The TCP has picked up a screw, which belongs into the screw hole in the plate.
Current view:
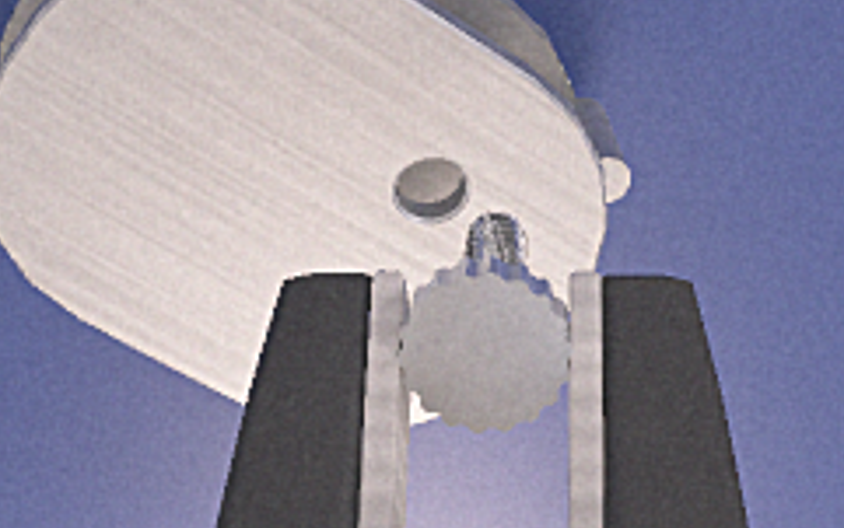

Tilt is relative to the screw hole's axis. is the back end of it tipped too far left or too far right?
left
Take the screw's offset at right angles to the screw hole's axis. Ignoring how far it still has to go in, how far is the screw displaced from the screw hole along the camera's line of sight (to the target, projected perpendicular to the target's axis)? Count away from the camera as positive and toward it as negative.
-2 mm
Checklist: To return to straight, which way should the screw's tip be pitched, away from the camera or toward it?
The tip should be pitched 16.4° toward the camera.
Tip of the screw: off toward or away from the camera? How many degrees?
Away, 16.4°
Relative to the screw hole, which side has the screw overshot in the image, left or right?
Right
